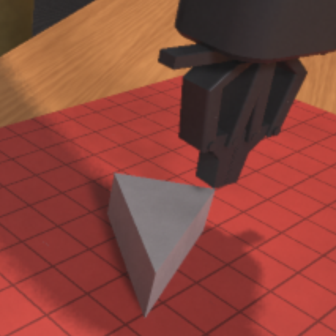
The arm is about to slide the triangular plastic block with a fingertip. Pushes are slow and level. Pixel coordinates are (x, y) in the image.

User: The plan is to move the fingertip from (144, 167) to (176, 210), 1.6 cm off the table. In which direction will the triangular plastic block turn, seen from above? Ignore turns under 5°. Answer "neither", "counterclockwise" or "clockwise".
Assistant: clockwise

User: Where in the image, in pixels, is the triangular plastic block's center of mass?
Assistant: (156, 228)
